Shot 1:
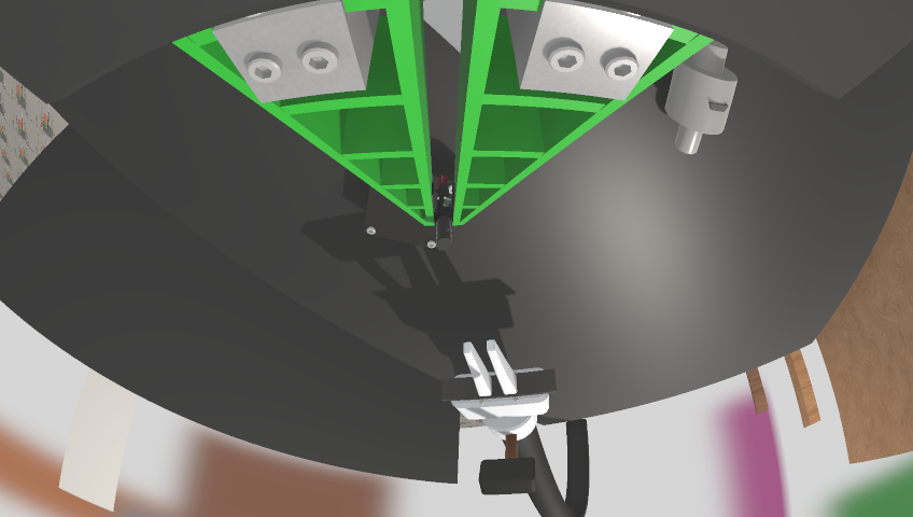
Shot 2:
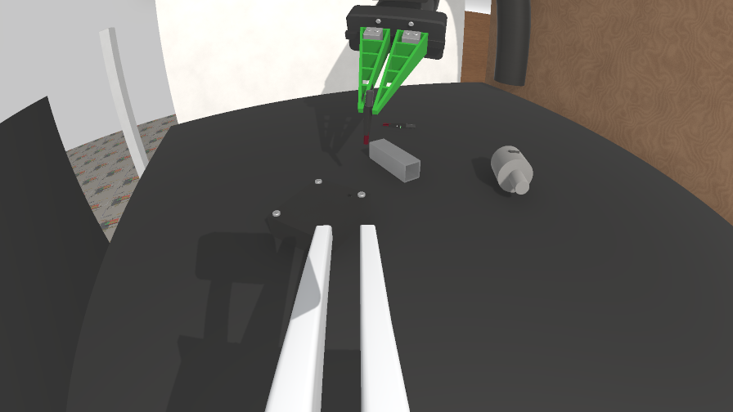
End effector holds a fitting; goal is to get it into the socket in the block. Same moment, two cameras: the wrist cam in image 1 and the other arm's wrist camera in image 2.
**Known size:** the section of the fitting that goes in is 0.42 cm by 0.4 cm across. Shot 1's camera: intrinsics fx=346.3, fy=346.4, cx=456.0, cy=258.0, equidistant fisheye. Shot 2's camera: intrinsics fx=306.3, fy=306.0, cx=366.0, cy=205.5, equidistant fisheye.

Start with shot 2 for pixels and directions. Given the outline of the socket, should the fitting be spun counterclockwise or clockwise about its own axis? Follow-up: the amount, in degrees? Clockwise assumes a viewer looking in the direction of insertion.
Can't tell exactly from this view: somewhere between 19° clockwise and 26° counterclockwise. A closer look or another angle would help.

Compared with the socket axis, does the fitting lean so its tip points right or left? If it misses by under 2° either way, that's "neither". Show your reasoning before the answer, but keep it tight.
Tip at (365, 143)
30 mm back along its center line: (368, 109)
If it were straight, that would be at (365, 109)
The difference has a component of 3.5 px right
At about 1.25 px/mm, that's 3.5 / 1.25 = 2.8 mm
Its tail end leans asin(2.8 / 30) = 5° that way, so its tip points left
=> Left

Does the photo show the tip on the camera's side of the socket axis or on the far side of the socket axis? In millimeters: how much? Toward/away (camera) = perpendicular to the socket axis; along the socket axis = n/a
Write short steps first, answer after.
Shot 2: tip at (365, 143), socket at (349, 195)
Shot 1: tip at (443, 177), socket at (437, 190)
Let g be the gap along the axis, d the offset away from shot 2's camera, and s the offset to the right in shot 2
s ≈ 15.2 mm
In shot 2 it looks 42.2 mm out along the axis: 0.84 g + 0.55 d - 0.02 s = 42.2
In shot 1 it looks -6.4 mm out along the axis: 0.64 g - 0.7 d - 0.3 s = -6.4
Solving: g = 30.6 mm, d = 30.6 mm
=> Far side, 30.6 mm

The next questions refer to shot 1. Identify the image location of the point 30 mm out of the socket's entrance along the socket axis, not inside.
(433, 226)

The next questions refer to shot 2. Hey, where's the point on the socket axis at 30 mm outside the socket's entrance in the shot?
(347, 162)

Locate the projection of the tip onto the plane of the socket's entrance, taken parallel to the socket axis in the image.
(366, 175)

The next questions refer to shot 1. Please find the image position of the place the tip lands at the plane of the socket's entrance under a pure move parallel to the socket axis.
(447, 143)

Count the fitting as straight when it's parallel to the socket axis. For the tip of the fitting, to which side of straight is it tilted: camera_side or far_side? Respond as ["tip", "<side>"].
["tip", "far_side"]

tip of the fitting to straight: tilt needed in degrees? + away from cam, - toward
-5°
